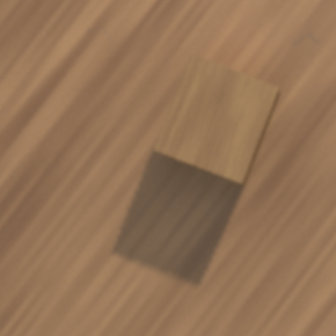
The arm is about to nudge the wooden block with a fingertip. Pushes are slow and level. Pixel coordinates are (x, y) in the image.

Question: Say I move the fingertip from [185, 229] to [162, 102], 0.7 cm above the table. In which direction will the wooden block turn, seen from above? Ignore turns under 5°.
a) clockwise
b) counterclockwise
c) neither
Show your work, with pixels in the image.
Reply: In the image, it goes mostly up.
The center of mass is at [218, 121].
The push's line passes left of the center of mass.
Pushing up, left of the center of mass, turns it clockwise.
Answer: a
